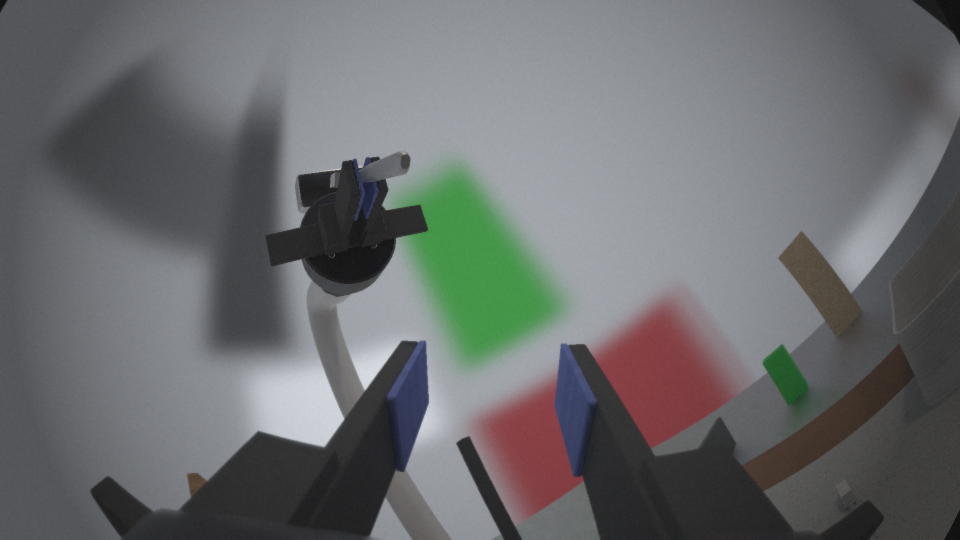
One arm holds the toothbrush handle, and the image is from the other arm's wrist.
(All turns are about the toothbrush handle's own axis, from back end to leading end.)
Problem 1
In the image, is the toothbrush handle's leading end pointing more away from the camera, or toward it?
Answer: toward
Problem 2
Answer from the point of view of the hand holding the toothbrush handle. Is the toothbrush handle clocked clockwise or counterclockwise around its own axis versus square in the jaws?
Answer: counterclockwise
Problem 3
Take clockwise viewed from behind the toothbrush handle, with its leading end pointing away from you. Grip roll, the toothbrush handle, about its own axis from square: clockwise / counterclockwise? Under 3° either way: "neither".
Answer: counterclockwise
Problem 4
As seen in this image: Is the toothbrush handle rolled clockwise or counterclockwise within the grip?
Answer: clockwise
